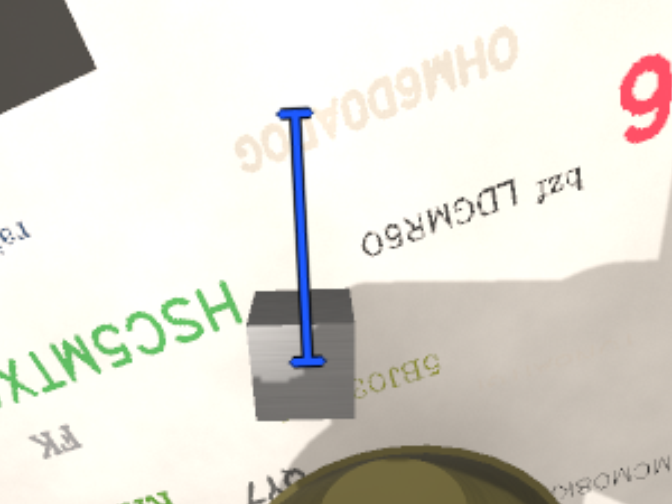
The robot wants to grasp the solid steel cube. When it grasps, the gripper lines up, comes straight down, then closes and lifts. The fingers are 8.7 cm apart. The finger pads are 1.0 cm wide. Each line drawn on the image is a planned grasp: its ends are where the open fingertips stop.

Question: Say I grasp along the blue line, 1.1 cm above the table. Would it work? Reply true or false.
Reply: false
